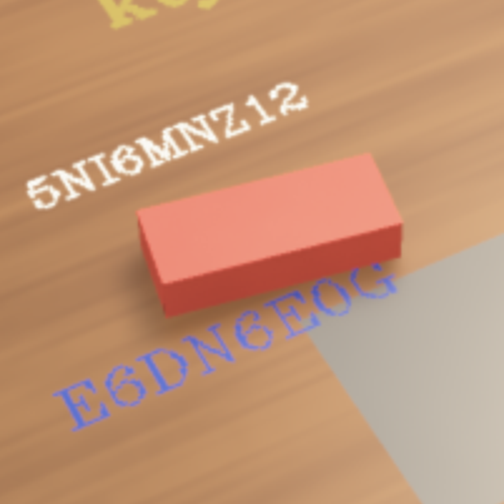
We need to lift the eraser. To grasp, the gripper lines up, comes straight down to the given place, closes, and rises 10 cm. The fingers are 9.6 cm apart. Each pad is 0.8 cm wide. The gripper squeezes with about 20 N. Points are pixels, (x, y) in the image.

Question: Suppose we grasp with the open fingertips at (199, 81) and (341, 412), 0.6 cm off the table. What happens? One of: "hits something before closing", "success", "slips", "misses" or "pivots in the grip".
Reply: success
